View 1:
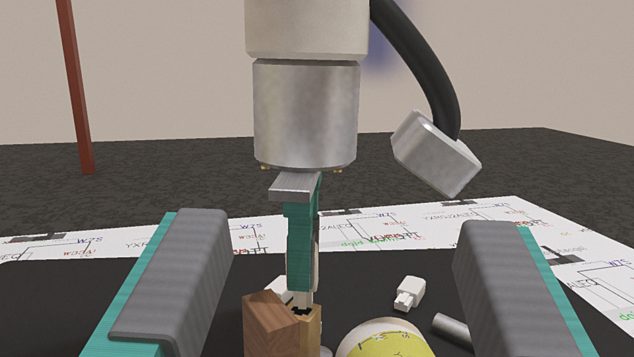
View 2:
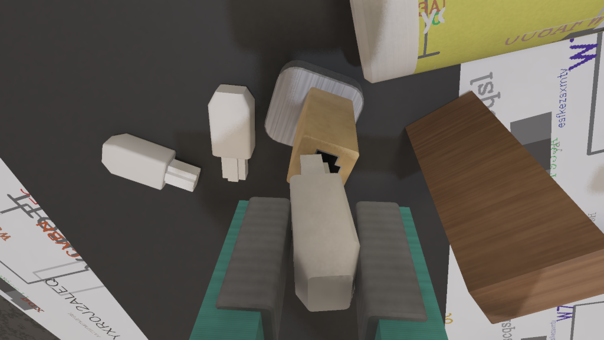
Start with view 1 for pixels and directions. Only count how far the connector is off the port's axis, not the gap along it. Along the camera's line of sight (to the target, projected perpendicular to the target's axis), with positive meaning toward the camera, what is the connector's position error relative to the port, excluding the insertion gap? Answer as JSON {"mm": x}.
{"mm": -3.4}

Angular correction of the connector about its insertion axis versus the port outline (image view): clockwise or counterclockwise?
clockwise

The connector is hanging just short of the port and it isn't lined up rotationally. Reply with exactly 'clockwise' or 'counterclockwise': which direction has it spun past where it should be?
counterclockwise

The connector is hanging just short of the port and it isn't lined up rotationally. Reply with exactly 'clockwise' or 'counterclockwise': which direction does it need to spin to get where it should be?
clockwise

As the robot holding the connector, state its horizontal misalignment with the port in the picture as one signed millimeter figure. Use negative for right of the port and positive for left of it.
-1.3 mm

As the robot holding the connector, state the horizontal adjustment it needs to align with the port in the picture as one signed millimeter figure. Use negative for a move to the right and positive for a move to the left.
+1.3 mm

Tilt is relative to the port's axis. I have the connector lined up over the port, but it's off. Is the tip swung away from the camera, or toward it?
Away from the camera.

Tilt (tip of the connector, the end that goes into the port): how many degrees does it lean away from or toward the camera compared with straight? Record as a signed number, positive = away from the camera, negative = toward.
8°

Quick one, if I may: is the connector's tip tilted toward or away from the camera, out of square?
Away
